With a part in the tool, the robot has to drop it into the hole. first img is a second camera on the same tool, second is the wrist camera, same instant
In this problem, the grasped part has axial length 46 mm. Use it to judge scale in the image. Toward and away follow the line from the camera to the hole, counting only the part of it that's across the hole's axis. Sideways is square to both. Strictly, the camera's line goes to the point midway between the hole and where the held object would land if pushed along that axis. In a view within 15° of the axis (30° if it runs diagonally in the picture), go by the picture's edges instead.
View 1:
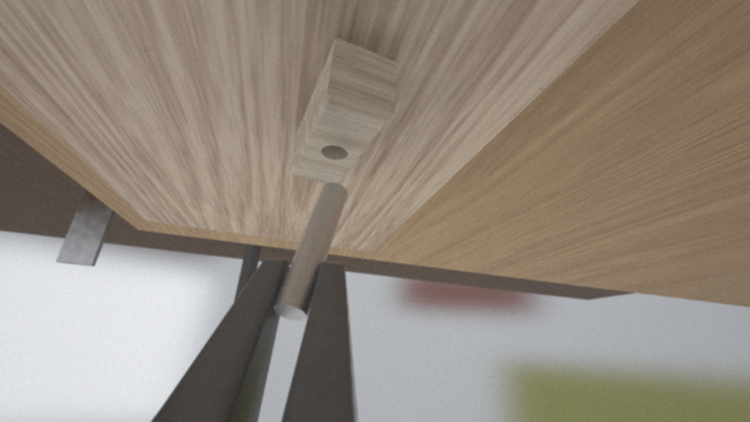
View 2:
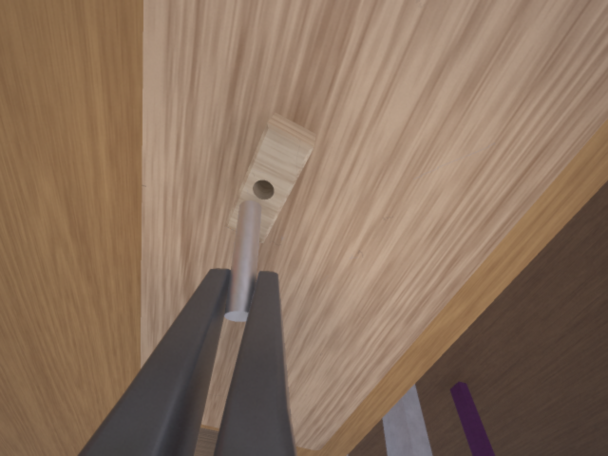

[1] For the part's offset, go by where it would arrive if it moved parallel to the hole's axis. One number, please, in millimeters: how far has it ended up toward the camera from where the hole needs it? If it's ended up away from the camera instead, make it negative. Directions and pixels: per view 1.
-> +1.1 mm

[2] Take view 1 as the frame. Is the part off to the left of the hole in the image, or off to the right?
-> It's off to the right.

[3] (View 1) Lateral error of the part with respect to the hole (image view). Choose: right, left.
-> Right

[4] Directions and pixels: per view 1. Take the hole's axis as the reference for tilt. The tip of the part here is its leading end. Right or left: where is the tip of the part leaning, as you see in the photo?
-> right

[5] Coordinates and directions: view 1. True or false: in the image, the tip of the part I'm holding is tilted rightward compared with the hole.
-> True

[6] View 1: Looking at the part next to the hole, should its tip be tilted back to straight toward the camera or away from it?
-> Its tip should be tilted back toward the camera.

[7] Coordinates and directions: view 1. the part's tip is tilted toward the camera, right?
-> no
